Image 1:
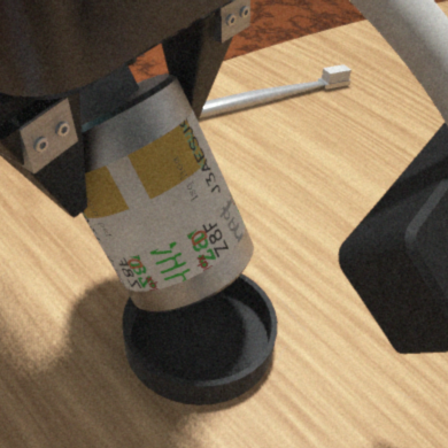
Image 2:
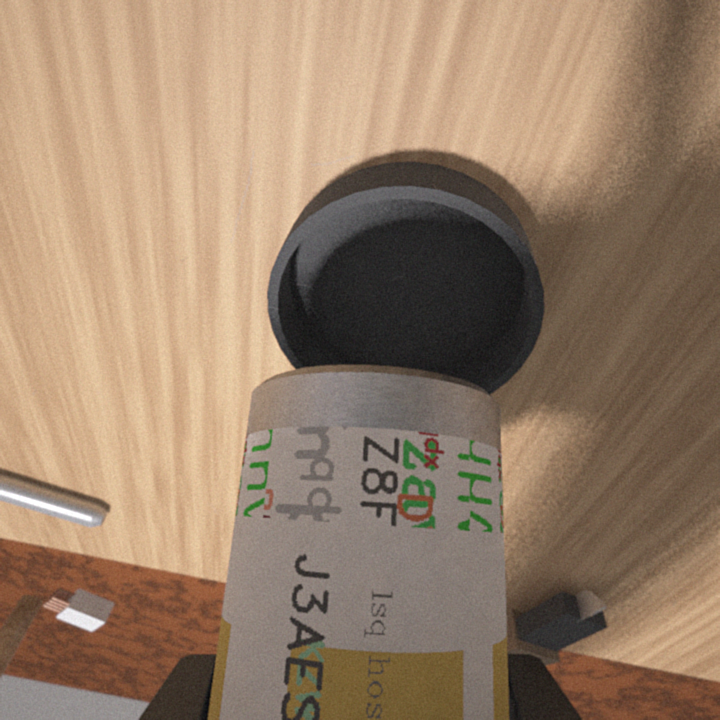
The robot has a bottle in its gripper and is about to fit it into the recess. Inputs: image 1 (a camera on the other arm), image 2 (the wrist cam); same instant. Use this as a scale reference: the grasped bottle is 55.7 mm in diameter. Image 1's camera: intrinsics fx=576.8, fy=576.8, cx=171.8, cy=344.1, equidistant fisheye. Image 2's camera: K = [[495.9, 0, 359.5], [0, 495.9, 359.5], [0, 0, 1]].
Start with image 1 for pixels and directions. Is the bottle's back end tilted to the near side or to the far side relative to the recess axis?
Far side
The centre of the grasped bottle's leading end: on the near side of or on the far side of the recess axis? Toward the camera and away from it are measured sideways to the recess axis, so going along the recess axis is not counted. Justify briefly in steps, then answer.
Image 1: leading end at (193, 273), recess at (200, 319)
Image 2: leading end at (374, 399), recess at (401, 321)
Let g be the gap along the axis, d the offset away from image 1's camera, and s the offset to the right in image 1
s ≈ -3.8 mm
In image 1 it looks 19.0 mm out along the axis: 0.61 g + 0.79 d + 0.01 s = 19.0
In image 2 it looks -4.5 mm across the axis (right is positive): -0.78 d - 0.63 s = -4.5
Solving: g = 19.8 mm, d = 8.8 mm
=> Far side
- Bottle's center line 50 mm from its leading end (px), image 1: (140, 169)
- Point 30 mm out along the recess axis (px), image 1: (202, 272)
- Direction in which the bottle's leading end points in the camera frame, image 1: [0.42, 0.75, 0.50]
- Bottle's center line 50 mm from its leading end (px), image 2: (361, 643)
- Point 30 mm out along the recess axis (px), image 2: (393, 406)
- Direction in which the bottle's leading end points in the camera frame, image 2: [0.06, -0.95, 0.31]
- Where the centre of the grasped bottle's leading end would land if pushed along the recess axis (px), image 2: (381, 346)
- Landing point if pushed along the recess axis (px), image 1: (192, 303)
